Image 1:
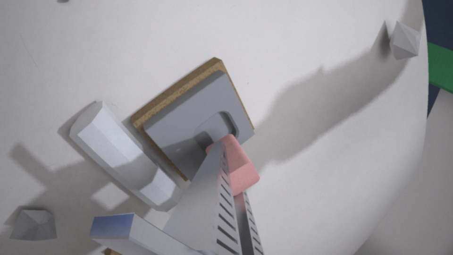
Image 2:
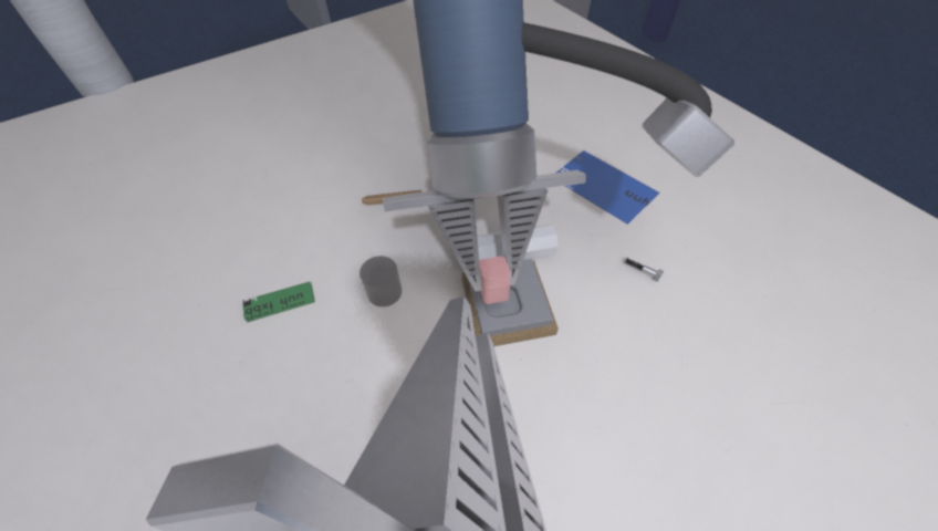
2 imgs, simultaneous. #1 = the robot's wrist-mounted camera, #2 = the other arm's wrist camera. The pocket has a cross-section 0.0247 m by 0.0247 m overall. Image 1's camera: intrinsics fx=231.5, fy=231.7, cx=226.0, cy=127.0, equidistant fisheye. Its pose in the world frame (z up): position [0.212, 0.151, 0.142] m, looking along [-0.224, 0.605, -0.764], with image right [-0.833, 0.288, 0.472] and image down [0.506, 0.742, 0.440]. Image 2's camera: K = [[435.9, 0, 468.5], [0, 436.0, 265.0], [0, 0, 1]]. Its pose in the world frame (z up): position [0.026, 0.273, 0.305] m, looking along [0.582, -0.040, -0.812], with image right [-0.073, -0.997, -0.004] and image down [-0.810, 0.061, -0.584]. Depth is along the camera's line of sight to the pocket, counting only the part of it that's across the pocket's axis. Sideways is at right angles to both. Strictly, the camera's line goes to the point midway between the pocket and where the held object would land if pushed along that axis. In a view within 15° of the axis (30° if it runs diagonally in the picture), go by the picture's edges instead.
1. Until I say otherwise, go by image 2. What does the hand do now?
Swing the gripped workpiece's tail end 3° right and 8° closer to the camera, pivoting on its leading end. Shift the gripped workpiece 6.3 mm right. Then guide it straight in.
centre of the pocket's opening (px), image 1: [217, 135]
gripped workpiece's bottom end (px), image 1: [223, 150]
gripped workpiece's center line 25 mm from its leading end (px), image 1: [240, 179]
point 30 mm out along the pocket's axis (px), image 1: [242, 162]
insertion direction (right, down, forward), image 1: [-0.47, -0.44, 0.76]
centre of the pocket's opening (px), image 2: [502, 299]
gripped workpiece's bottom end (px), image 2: [494, 292]
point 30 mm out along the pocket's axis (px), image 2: [505, 276]
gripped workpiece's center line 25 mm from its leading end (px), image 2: [494, 268]
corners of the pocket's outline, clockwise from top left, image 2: [482, 288], [514, 282], [523, 311], [489, 317]
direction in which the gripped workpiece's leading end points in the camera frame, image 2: [0.04, 0.69, 0.72]
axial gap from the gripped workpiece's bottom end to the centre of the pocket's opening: 8.0 mm
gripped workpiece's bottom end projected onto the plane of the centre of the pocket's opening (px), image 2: [493, 298]
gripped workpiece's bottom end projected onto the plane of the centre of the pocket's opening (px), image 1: [217, 143]
